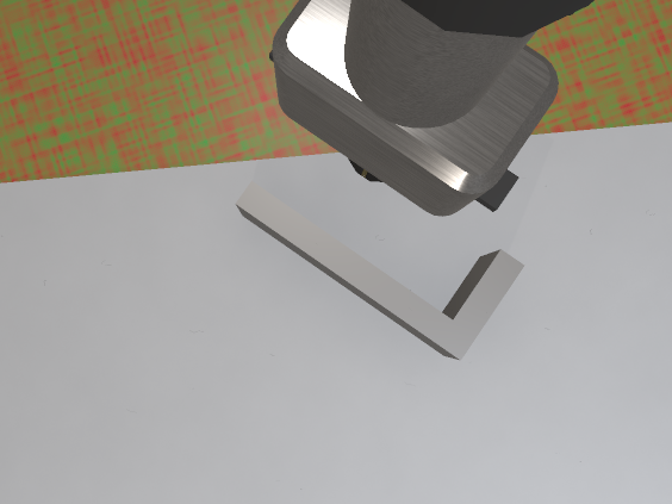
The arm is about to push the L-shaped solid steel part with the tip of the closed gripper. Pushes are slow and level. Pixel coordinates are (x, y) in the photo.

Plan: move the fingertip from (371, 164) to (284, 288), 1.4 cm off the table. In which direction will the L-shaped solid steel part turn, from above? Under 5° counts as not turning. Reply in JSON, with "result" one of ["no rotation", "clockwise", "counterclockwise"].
{"result": "counterclockwise"}
